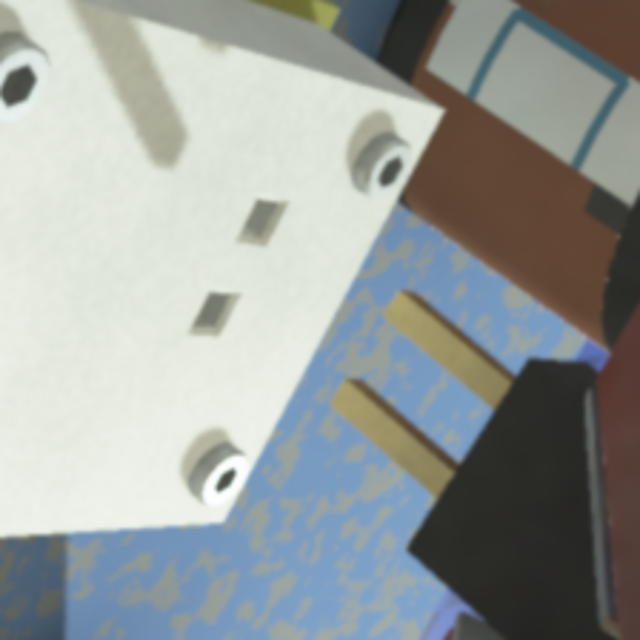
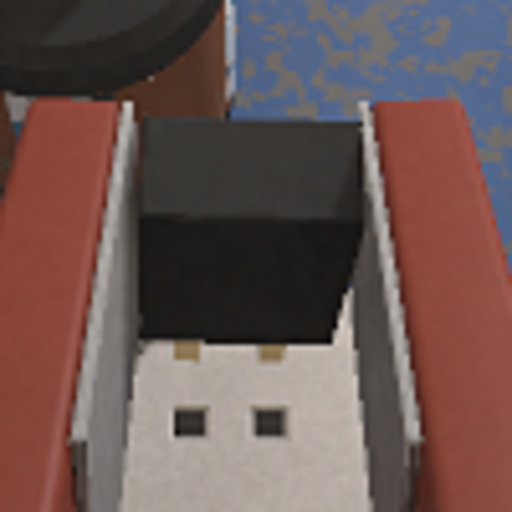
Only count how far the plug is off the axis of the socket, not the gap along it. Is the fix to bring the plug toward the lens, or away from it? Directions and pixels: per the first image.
Toward the lens, 4 mm.
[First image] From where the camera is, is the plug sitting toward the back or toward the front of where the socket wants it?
back
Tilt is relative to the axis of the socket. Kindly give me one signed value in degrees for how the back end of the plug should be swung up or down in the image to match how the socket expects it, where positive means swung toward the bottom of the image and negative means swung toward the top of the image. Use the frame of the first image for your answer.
-3°
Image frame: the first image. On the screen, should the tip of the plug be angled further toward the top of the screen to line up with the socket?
No
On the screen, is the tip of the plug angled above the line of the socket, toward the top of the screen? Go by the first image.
Yes
